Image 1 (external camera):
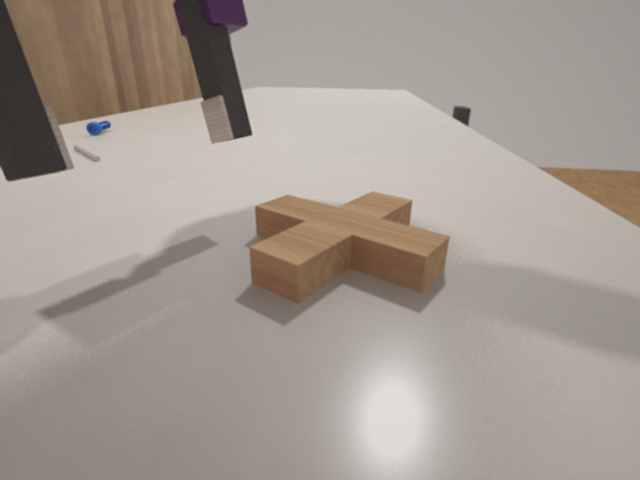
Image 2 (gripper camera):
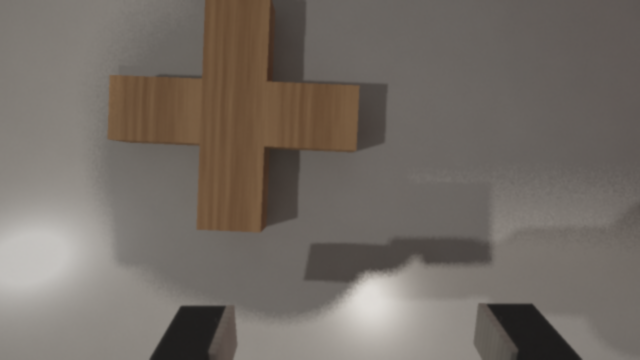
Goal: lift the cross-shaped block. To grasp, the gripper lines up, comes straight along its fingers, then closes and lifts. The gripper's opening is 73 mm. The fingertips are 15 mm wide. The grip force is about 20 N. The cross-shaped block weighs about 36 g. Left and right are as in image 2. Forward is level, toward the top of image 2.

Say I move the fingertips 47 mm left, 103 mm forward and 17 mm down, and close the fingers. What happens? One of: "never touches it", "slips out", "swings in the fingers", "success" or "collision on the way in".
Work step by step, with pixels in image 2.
Open fingertips: [108, 10] and [321, 8]
Their height above the table: 27 mm
Way in: clear.
Between the pads: nothing. They close 10 mm short of it.
Answer: never touches it

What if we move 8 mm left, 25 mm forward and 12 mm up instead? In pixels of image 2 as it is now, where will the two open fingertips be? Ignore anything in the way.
[196, 249] and [463, 247]

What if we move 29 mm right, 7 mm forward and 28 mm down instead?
[329, 278] and [523, 276]

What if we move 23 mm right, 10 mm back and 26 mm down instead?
[314, 325] and [510, 323]
